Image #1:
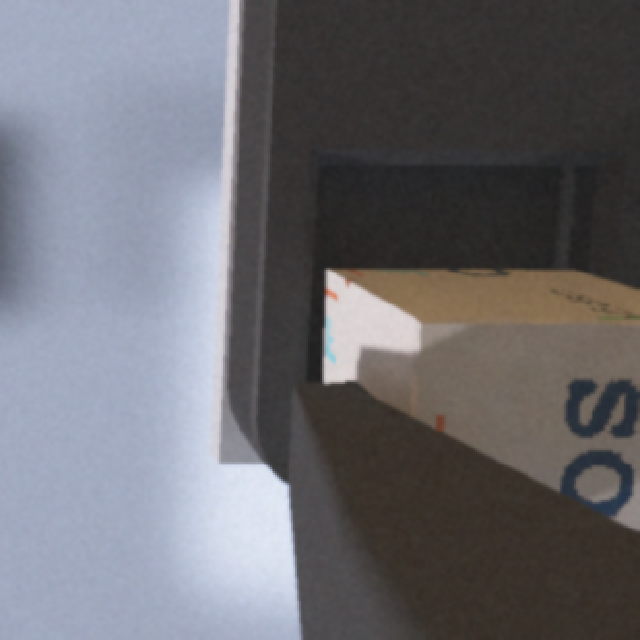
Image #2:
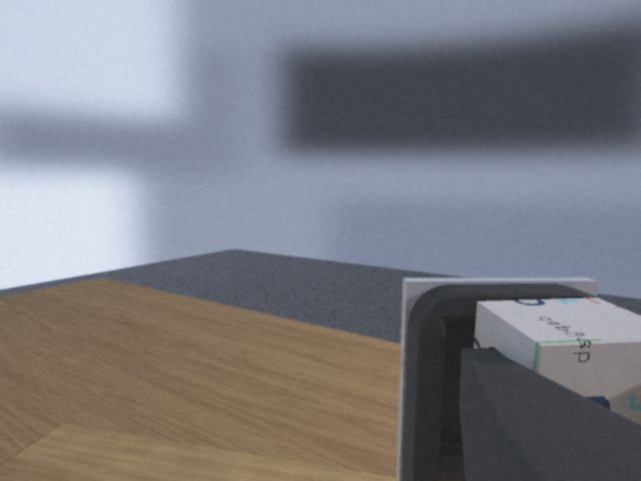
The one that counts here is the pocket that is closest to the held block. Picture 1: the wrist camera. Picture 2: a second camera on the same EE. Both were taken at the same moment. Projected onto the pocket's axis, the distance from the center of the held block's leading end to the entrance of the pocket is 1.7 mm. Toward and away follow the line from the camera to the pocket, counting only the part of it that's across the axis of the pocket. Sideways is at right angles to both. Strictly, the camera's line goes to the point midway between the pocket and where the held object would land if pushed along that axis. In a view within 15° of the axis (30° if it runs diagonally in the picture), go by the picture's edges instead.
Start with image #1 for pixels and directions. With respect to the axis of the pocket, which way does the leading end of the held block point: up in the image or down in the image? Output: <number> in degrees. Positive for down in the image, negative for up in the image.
1
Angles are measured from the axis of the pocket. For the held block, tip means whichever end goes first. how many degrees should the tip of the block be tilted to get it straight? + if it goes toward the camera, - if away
+4°
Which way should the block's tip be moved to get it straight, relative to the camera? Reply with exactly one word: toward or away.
toward
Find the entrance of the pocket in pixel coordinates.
(457, 309)
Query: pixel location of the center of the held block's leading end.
(443, 387)
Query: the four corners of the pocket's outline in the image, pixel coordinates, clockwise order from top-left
(325, 166), (610, 167), (581, 442), (308, 446)
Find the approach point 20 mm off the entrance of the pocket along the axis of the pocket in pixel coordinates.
(573, 368)
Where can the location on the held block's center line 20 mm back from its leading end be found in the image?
(545, 458)
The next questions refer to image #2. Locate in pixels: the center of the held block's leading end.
(531, 358)
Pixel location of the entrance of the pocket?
(516, 392)
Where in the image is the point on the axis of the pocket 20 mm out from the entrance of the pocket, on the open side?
(567, 442)
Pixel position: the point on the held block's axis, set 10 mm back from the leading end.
(558, 379)
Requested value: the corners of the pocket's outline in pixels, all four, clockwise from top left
(449, 323), (593, 322), (579, 457), (442, 460)
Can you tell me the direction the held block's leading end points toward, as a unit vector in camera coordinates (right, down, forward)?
[-0.11, -0.18, 0.98]
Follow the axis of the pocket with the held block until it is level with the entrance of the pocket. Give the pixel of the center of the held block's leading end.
(527, 355)
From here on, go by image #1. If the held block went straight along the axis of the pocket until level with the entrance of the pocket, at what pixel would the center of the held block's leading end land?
(435, 382)
